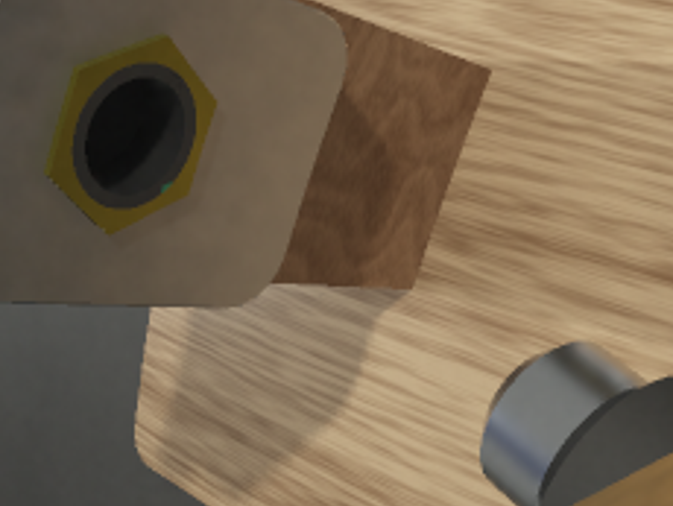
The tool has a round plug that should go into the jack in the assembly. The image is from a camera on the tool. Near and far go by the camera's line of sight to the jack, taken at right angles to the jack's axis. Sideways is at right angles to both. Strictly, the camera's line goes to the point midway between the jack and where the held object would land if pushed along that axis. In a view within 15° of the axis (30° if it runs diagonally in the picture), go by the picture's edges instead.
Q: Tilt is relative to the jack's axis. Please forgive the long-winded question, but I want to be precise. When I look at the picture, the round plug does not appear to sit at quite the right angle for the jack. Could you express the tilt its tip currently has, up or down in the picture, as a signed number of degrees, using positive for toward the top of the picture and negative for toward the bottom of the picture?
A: +10°
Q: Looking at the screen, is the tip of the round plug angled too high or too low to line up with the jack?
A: Too high
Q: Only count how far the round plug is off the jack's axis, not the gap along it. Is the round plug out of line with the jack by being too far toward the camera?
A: Yes
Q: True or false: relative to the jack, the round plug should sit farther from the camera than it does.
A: True
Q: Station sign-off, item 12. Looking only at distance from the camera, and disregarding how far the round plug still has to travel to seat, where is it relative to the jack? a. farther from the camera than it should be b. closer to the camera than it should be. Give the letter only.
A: b
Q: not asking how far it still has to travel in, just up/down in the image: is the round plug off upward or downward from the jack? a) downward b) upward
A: a
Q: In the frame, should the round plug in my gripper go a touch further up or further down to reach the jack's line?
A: up
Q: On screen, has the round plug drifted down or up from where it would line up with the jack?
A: Down
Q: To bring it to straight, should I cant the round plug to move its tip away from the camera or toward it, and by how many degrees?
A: Tip toward the camera, 6°
